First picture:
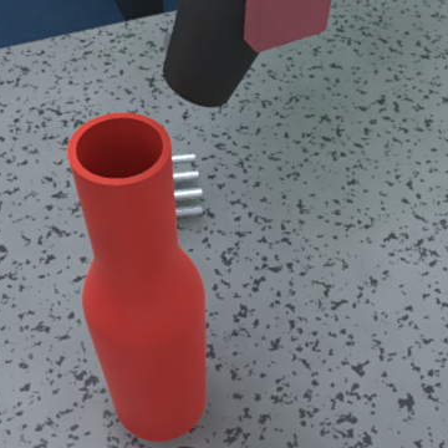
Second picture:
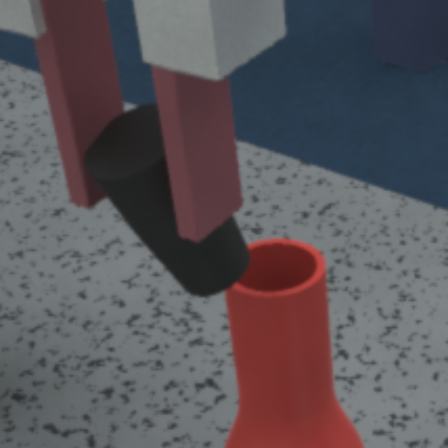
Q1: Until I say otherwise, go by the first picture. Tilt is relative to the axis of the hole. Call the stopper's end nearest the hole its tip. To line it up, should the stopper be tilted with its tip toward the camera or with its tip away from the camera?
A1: Tilt it 3° with its tip toward the camera.
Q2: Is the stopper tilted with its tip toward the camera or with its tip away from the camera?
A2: It's tilted 3° with its tip away from the camera.
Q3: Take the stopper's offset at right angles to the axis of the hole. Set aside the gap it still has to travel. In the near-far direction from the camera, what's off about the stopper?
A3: It's too far from the camera.
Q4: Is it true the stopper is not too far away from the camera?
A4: No
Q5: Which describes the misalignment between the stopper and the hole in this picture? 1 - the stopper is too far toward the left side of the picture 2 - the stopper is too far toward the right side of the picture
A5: 2
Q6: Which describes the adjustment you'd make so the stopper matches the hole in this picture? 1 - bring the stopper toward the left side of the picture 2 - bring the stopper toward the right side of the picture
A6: 1
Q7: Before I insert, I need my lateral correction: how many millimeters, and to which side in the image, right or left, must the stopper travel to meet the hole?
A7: 18 mm, left
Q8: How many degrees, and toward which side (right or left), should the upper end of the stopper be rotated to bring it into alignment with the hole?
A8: 21° to the left
